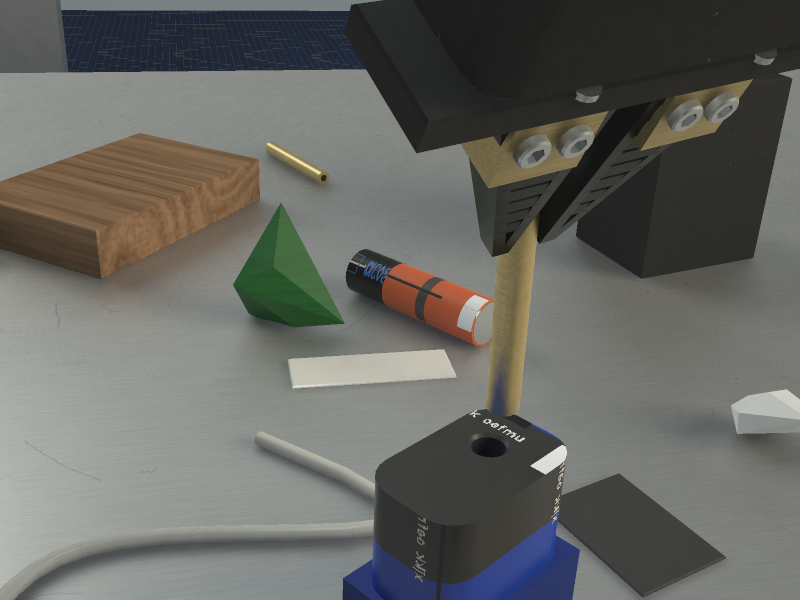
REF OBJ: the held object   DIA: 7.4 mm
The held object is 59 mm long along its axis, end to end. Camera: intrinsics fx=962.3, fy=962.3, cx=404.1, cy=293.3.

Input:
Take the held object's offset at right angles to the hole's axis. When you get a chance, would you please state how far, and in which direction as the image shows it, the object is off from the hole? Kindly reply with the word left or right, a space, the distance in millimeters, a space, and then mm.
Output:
right 2.1 mm

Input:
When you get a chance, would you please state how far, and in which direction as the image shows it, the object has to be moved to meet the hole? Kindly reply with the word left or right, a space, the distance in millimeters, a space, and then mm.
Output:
left 2.1 mm

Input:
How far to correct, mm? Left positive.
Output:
2.1 mm

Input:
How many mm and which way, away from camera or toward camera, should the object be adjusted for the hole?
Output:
1.8 mm toward the camera.

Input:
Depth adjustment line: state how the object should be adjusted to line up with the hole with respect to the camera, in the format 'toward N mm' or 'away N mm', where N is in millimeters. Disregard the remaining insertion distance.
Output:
toward 1.8 mm

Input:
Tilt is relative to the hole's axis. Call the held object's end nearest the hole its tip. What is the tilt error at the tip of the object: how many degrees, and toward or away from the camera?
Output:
6° away from the camera

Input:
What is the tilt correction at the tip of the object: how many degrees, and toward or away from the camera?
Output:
6° toward the camera

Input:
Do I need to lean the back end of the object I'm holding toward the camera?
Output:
No.
